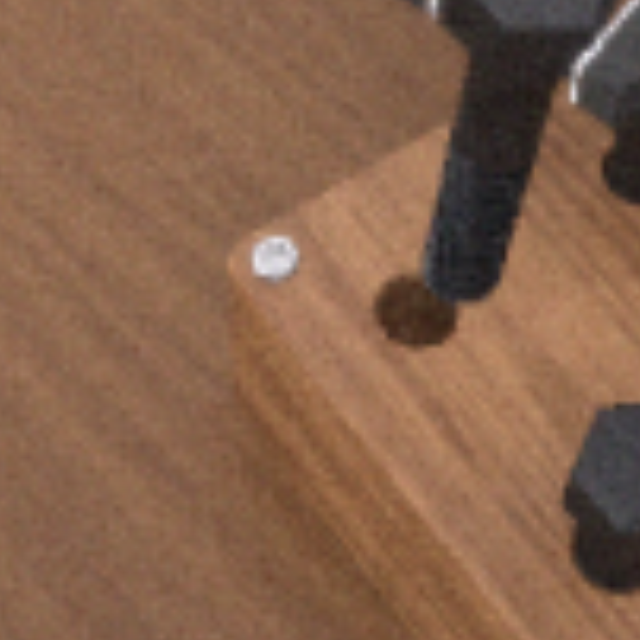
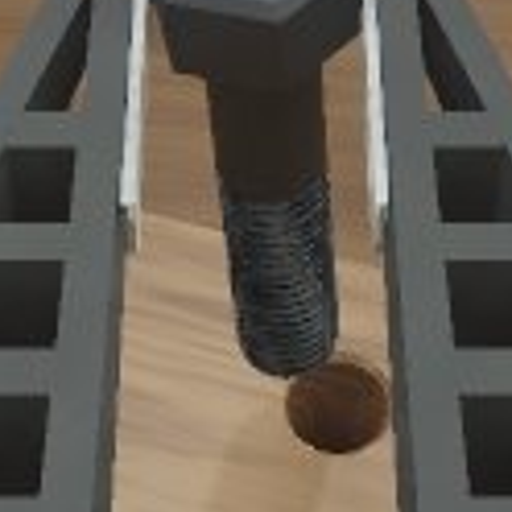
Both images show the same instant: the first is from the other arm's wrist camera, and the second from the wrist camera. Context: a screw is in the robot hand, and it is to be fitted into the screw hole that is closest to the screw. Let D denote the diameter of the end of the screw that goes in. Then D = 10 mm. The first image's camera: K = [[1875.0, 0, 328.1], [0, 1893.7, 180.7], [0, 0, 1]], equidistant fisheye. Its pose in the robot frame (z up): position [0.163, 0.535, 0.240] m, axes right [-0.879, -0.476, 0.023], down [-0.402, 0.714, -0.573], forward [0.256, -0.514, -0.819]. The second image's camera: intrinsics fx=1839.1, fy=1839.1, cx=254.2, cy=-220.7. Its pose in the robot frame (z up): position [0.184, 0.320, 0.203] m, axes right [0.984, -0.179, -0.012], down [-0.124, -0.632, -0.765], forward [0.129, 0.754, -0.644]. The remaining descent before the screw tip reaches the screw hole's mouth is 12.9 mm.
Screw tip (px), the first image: (460, 272)
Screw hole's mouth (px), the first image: (418, 309)
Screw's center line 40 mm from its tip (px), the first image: (513, 68)
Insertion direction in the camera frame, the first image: [-0.02, 0.57, 0.82]
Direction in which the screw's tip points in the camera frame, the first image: [-0.08, 0.57, 0.82]
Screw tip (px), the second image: (288, 335)
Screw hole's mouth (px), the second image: (336, 402)
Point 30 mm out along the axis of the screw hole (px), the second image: (342, 221)
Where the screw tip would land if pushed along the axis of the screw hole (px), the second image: (288, 408)
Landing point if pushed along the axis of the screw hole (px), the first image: (451, 327)
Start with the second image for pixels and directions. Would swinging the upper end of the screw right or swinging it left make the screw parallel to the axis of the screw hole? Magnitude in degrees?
Right, 2.9 degrees
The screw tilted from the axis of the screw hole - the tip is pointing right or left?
Right
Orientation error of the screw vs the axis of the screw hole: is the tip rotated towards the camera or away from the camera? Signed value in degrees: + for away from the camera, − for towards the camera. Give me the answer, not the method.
1.9
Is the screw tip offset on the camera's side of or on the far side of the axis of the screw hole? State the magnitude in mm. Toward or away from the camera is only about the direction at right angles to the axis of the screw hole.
Camera's side, 0.8 mm
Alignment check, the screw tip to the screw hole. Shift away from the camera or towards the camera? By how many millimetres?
Away, 0.8 mm
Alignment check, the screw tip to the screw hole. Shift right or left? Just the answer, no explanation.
Right
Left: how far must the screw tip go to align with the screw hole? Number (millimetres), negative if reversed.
-4.9
